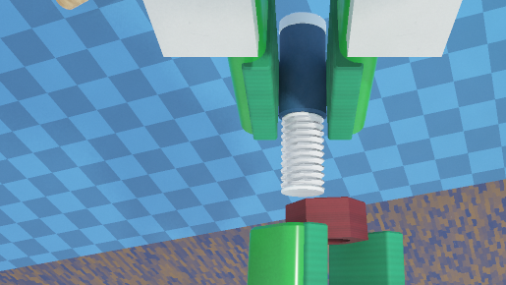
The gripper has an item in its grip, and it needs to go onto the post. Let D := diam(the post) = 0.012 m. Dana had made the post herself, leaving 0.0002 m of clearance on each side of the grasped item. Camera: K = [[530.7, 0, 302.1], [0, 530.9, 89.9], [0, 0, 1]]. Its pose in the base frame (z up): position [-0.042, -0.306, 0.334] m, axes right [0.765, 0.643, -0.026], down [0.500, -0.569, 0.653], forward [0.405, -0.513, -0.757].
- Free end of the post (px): (302, 192)
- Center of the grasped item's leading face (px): (325, 203)
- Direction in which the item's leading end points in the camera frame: [-0.04, -0.93, 0.37]
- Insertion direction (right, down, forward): [0.00, -0.93, 0.38]
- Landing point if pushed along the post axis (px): (325, 198)

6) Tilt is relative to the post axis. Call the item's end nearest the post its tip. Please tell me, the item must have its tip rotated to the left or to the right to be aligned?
To the right.

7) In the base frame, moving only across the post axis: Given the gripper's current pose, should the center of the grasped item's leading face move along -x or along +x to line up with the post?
-x

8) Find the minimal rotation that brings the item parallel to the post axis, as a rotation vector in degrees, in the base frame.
[1, -2, -1]

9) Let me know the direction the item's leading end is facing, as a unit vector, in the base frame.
[-0.34, 0.32, -0.88]

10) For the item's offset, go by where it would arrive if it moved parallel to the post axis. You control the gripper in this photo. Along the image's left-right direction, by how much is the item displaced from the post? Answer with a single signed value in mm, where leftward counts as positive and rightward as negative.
-6.1 mm

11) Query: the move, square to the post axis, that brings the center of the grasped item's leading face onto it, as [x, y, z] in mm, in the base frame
[-9.1, 1.2, 3.7]

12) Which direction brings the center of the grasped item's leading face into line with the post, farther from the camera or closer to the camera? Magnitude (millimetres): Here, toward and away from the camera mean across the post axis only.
Closer, 7.8 mm

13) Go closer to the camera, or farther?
Closer.
